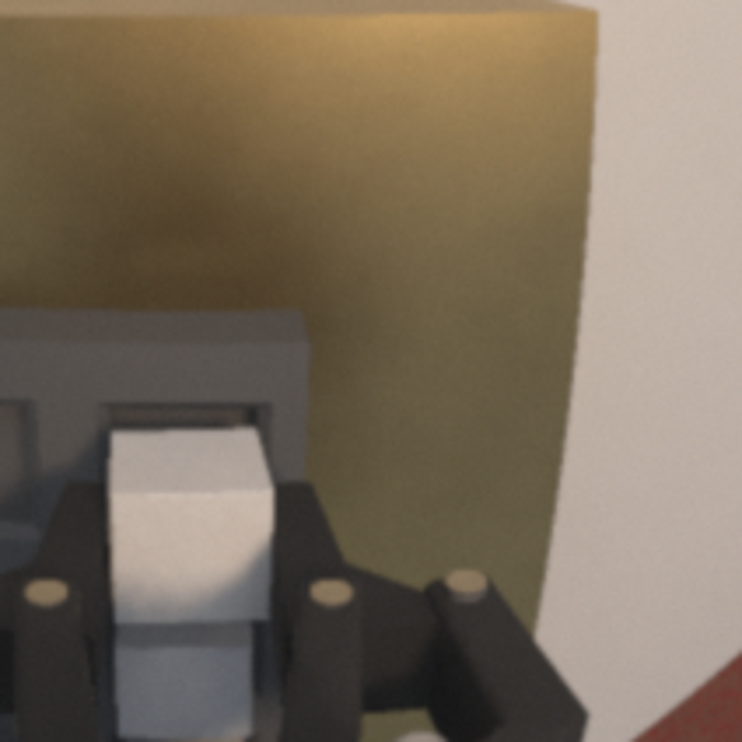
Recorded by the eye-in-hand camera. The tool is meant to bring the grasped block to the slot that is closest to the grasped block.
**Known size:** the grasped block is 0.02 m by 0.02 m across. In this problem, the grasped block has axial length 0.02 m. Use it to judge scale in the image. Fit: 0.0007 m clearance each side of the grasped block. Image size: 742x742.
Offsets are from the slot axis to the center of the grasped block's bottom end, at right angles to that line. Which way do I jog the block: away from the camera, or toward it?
away
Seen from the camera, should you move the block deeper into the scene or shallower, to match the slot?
Deeper
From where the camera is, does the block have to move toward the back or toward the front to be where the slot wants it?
back
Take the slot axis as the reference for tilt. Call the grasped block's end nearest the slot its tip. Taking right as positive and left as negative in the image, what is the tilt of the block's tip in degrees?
-3°
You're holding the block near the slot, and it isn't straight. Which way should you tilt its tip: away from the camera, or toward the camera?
toward
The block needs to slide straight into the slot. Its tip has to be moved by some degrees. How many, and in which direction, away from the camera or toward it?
4 degrees, toward the camera.
